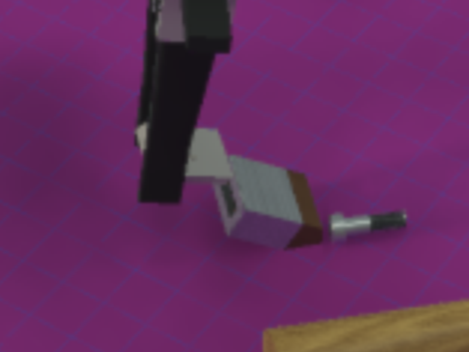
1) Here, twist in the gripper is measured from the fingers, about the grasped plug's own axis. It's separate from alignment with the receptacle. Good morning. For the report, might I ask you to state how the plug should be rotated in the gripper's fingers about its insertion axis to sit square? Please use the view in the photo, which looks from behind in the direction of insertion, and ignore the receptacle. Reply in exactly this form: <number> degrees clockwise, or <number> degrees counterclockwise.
13.6 degrees counterclockwise

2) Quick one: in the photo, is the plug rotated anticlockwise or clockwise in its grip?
It's rotated clockwise in its grip.

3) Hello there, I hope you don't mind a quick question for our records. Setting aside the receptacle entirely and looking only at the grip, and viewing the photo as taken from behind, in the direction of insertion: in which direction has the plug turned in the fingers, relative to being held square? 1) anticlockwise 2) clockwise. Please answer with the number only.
2

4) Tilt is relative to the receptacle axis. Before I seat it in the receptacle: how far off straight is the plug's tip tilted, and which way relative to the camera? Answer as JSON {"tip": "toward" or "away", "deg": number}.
{"tip": "away", "deg": 15.2}

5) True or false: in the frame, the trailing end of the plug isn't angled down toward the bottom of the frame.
False

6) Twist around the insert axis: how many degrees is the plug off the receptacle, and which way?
14.4°, clockwise

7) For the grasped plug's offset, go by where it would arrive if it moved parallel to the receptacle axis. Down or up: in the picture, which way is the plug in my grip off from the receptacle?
up

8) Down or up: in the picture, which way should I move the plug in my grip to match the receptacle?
down

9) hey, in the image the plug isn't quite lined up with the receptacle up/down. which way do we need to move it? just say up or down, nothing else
down
